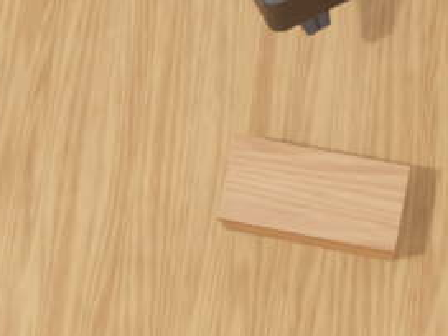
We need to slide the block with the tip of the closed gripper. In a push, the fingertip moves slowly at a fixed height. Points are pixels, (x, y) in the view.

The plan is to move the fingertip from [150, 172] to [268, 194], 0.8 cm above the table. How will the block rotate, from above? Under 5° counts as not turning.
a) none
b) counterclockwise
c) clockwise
a

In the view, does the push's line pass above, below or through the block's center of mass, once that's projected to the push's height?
Through it

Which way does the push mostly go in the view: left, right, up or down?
right
